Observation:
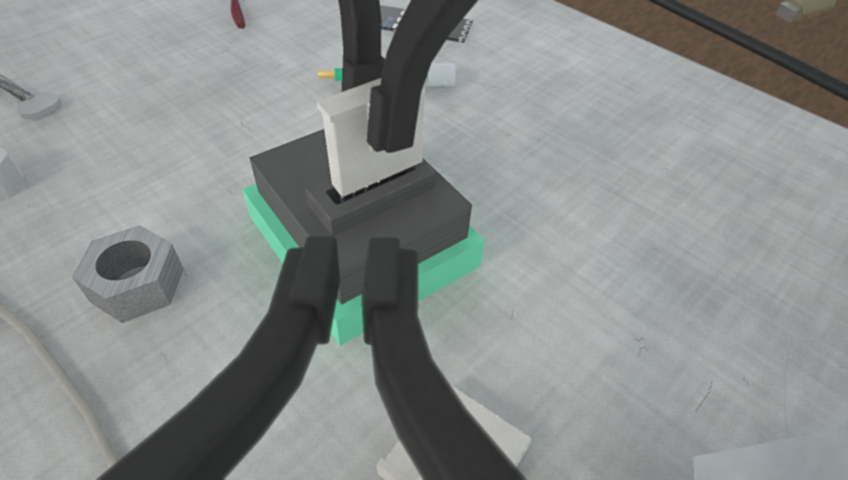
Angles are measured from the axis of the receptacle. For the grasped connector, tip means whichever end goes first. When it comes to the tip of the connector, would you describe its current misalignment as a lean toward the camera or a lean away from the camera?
Away
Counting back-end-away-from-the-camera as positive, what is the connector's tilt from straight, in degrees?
-2.3 degrees
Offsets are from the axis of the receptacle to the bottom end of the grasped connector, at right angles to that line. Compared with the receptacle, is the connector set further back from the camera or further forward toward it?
Further back
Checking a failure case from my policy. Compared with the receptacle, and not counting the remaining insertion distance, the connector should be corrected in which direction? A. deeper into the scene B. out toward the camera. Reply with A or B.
B
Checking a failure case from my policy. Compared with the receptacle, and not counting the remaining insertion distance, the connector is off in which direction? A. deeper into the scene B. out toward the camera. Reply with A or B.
A
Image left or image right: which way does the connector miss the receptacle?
Image right
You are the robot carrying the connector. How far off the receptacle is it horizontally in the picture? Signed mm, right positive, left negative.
+2.0 mm
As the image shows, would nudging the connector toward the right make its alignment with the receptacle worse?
Yes
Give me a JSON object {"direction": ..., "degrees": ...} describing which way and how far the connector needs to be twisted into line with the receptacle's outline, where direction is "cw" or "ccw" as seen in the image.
{"direction": "ccw", "degrees": 1.7}
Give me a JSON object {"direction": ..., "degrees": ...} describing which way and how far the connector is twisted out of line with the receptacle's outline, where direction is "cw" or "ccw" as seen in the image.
{"direction": "cw", "degrees": 1.7}
